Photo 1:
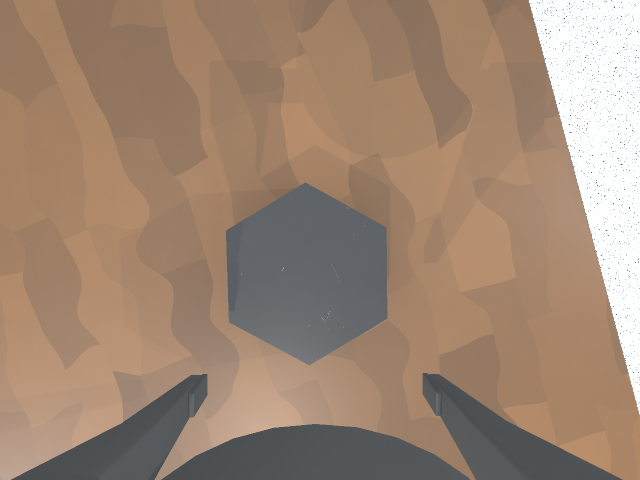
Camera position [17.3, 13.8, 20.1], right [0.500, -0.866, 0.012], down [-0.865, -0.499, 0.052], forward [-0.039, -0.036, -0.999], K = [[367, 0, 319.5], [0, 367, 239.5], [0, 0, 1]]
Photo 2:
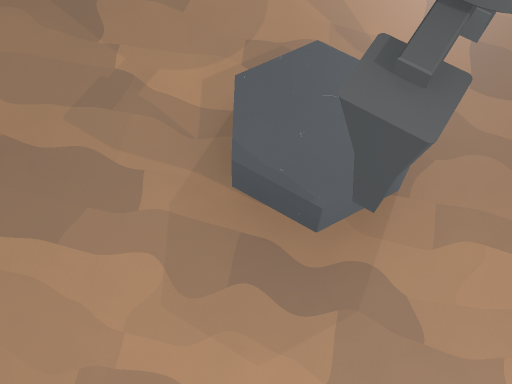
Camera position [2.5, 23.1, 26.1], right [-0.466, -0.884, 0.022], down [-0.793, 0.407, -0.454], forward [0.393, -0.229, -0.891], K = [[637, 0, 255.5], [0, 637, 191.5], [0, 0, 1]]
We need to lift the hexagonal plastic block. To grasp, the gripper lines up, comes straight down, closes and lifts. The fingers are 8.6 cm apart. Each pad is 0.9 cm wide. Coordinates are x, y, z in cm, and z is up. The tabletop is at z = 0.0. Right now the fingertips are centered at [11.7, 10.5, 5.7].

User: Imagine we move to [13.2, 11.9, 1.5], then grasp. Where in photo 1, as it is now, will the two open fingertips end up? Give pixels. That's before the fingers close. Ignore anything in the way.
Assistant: [221, 309] and [389, 308]

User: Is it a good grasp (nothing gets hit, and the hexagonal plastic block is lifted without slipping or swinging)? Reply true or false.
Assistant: true

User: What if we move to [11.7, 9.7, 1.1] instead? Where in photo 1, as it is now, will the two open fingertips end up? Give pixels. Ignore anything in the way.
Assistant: [247, 353] and [410, 352]
